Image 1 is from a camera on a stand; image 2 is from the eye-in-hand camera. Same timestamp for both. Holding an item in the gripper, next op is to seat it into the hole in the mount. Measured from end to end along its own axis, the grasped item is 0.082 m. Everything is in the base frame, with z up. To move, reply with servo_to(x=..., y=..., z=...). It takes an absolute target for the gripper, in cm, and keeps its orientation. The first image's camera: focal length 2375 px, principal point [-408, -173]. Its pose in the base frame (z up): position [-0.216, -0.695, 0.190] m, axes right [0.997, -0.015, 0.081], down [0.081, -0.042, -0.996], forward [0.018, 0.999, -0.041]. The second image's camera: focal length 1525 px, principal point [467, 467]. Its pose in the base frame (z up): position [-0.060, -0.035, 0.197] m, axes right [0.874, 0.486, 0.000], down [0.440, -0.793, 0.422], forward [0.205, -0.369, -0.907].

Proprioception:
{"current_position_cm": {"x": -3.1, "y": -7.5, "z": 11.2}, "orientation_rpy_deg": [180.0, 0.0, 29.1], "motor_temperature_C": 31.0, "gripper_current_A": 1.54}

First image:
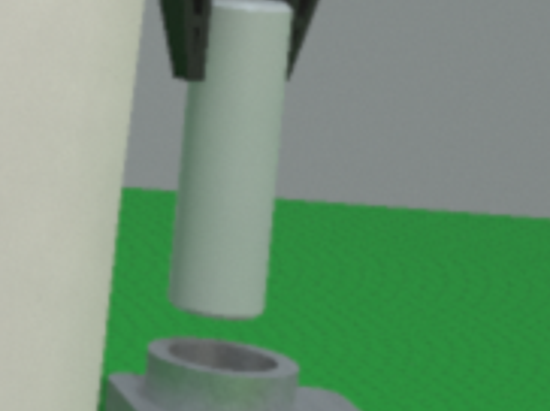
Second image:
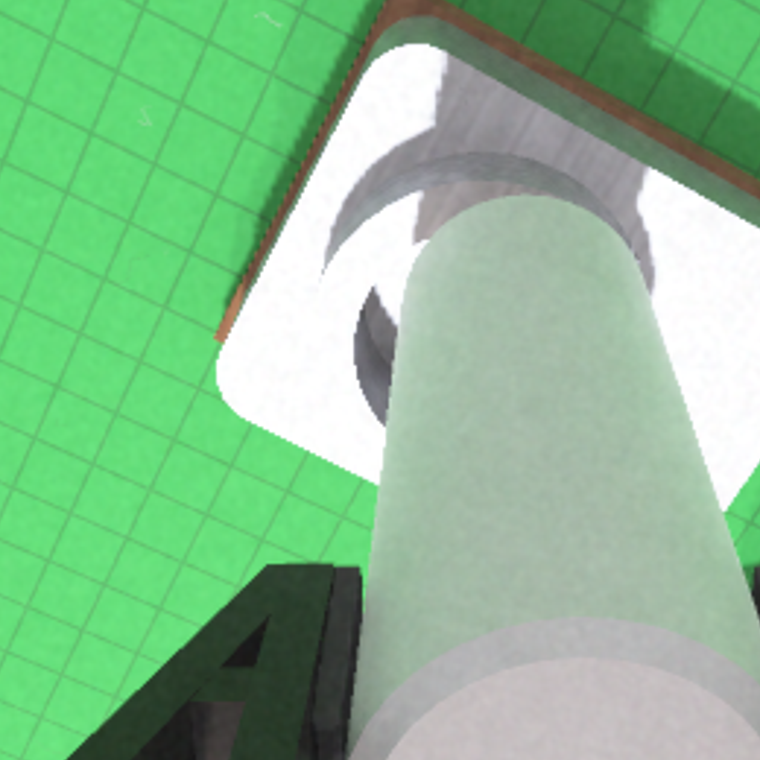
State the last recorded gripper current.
1.54 A
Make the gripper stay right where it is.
servo_to(x=-3.1, y=-7.5, z=11.2)
